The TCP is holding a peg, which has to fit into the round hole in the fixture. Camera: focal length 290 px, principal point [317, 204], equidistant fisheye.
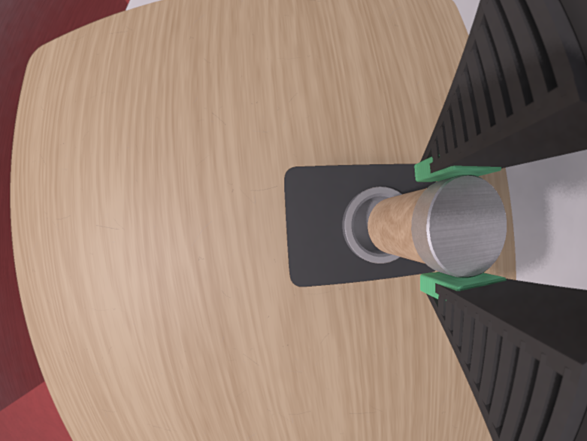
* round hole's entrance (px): [382, 225]
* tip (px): [394, 225]
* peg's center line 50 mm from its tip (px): [458, 226]
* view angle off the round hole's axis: 19.4 deg
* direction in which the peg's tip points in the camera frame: [-0.12, 0.06, 0.99]
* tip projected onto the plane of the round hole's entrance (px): [378, 225]

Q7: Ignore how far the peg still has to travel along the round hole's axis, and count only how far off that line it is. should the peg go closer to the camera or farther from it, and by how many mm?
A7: farther from the camera, 2 mm

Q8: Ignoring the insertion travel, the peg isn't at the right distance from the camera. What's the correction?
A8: Move it farther from the camera.
